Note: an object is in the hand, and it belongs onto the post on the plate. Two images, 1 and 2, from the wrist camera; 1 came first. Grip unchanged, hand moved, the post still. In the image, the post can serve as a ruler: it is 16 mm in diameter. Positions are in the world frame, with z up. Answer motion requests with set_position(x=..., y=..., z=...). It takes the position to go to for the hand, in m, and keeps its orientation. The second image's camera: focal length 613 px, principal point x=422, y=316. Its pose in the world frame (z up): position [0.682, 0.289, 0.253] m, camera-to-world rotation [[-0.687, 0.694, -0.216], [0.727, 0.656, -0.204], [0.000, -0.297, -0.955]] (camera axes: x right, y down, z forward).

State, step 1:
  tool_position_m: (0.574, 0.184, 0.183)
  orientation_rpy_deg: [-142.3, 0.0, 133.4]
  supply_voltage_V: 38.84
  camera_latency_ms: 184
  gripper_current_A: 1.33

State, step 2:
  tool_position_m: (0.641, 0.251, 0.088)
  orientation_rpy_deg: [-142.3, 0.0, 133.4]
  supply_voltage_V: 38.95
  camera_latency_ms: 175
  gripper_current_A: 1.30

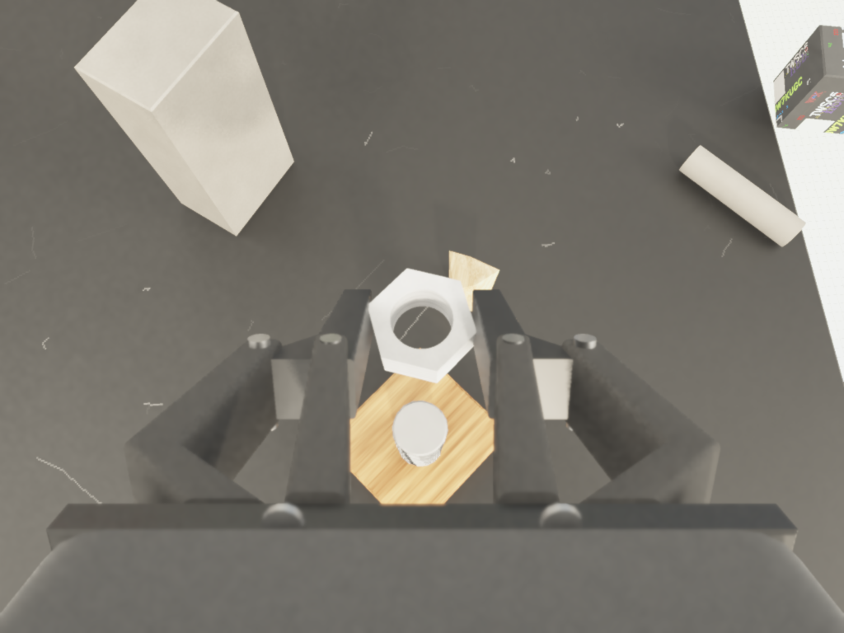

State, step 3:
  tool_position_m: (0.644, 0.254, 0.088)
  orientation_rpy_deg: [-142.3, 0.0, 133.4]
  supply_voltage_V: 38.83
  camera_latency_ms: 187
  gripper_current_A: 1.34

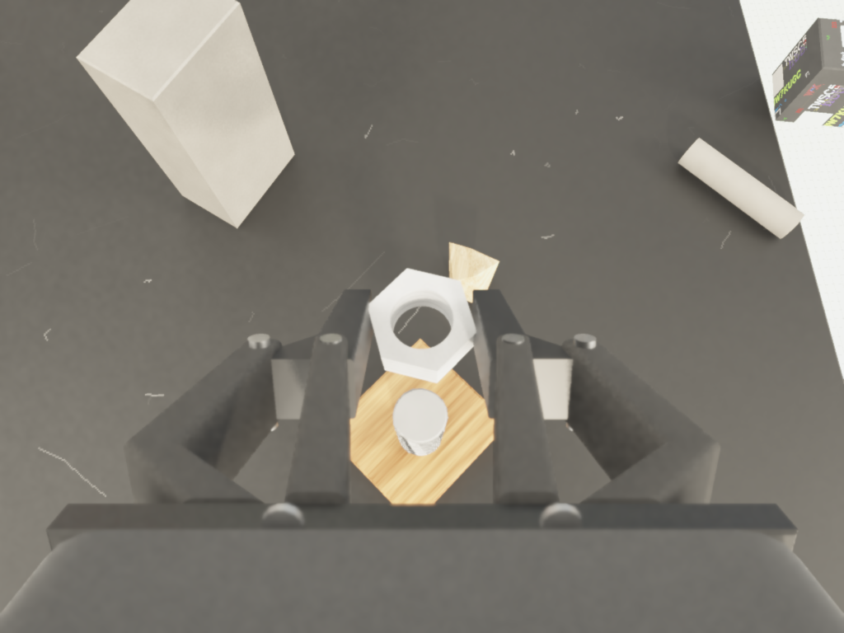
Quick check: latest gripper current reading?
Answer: 1.34 A

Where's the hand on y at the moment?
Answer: 0.254
